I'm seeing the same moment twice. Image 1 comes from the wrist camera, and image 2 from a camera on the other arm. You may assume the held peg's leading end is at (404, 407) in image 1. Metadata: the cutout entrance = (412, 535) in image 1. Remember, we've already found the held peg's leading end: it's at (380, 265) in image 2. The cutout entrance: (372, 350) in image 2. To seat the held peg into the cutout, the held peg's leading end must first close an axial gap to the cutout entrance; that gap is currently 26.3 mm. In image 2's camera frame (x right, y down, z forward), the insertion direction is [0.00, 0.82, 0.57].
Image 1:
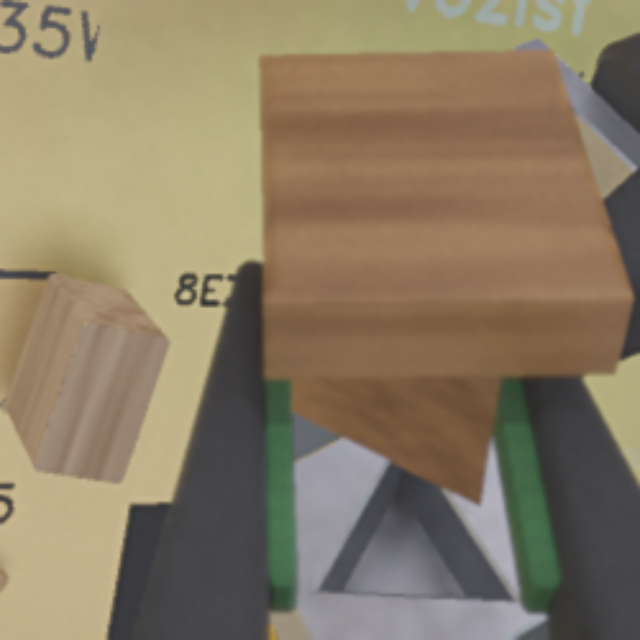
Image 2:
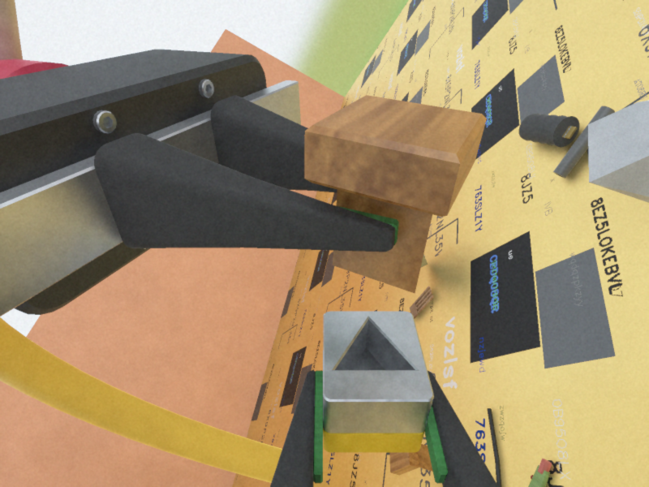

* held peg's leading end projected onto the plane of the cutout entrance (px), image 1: (388, 545)
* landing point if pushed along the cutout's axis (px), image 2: (373, 341)
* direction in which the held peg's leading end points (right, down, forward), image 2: [-0.04, 0.82, 0.57]
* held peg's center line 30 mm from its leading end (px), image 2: (399, 140)
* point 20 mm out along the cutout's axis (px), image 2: (378, 293)
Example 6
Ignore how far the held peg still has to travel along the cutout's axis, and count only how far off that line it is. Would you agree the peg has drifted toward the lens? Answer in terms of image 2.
No
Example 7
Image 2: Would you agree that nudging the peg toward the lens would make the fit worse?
No
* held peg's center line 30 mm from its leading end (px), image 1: (422, 189)
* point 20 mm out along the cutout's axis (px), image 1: (426, 433)
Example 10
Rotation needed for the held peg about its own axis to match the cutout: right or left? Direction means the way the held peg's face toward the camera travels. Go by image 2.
right
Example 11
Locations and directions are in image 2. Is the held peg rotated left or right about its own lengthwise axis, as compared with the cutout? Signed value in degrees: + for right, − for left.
-27
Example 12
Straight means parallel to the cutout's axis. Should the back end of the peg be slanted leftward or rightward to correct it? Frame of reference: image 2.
It should be slanted leftward.
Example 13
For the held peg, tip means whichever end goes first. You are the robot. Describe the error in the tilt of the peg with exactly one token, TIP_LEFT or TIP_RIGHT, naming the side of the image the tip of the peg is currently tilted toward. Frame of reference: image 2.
TIP_LEFT
